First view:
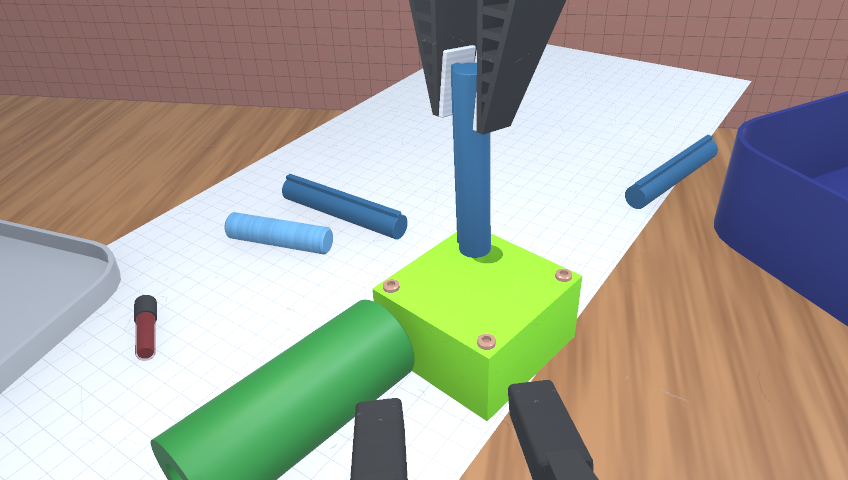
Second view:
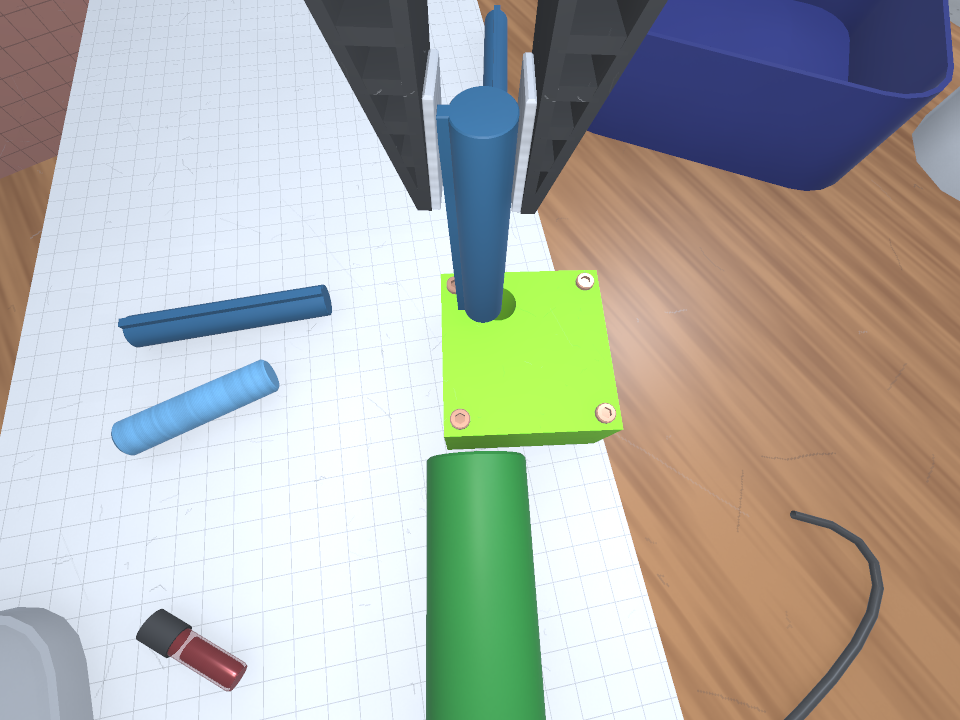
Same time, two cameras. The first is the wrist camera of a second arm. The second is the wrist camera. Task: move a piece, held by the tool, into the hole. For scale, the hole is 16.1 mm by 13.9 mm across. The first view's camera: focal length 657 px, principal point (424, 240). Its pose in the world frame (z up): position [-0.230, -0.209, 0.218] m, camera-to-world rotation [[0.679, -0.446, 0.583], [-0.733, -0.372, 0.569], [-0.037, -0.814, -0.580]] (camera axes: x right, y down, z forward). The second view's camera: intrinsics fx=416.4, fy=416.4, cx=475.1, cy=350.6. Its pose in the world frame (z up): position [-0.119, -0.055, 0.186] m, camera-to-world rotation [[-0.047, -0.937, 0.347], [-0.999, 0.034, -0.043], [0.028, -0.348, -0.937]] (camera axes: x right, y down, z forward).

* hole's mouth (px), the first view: (486, 253)
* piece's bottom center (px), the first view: (474, 249)
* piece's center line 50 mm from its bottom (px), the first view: (472, 143)
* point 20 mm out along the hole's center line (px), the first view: (487, 214)
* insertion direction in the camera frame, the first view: [0.04, 0.81, 0.58]
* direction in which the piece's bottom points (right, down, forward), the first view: [0.06, 0.84, 0.55]
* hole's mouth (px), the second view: (497, 303)
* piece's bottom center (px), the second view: (482, 306)
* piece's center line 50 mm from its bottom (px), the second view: (483, 216)
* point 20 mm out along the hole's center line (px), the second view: (502, 275)
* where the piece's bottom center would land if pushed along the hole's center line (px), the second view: (482, 306)
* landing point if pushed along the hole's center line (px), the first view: (474, 250)
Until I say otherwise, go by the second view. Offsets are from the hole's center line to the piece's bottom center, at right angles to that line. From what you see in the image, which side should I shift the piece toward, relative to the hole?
The right
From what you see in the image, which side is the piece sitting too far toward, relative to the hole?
The left
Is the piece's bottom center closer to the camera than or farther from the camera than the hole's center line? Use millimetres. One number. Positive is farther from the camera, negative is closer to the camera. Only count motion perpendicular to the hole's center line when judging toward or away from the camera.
-2.2
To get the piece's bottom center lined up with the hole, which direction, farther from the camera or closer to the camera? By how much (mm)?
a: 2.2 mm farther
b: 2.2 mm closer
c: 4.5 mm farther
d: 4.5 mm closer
a
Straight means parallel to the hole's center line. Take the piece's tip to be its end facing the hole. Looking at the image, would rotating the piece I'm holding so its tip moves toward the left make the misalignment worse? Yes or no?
No
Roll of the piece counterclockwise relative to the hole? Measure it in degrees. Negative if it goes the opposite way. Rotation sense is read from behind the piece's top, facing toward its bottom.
-4
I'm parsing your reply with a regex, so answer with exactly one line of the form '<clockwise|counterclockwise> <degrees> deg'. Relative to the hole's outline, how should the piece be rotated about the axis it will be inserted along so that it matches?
counterclockwise 4 deg
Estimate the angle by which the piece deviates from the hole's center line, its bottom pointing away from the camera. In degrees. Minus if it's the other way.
0
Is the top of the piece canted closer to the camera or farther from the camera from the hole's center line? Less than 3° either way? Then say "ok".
ok
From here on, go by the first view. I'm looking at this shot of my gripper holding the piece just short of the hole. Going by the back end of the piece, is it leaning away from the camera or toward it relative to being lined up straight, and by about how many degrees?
Away from the camera, 2°
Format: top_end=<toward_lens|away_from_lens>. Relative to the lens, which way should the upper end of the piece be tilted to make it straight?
top_end=toward_lens
